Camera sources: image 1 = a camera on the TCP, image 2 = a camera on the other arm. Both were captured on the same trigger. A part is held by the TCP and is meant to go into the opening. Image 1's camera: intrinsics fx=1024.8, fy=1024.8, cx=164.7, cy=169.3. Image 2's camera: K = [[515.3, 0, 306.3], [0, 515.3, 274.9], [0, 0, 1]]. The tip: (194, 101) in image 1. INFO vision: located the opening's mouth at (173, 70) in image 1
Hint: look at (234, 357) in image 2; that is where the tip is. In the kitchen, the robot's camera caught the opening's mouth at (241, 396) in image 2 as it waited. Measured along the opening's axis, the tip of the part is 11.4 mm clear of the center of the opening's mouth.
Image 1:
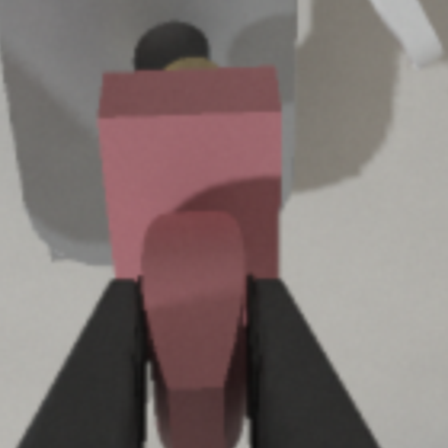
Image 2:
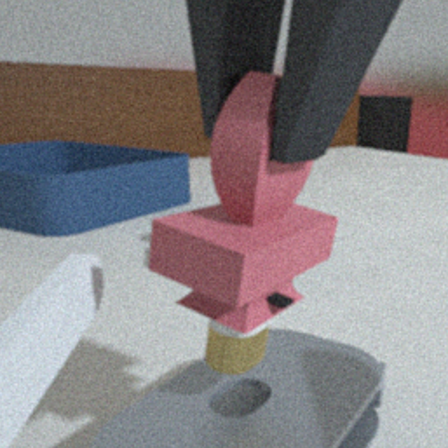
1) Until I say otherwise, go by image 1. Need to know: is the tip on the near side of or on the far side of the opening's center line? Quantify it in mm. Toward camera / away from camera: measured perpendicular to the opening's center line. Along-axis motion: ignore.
0.9 mm to the far side

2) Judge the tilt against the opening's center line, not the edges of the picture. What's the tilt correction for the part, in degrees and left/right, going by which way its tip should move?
9° left

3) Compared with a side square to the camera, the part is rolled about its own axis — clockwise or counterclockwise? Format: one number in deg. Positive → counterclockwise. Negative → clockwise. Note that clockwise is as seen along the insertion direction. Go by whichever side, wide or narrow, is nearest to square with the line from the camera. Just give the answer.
2
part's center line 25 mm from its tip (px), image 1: (195, 186)
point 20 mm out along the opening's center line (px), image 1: (190, 125)
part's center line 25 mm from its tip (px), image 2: (247, 273)
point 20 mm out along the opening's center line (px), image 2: (239, 331)
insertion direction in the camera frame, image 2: [-0.03, 0.94, 0.34]
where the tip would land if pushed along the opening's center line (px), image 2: (235, 394)
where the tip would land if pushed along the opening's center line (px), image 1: (184, 70)
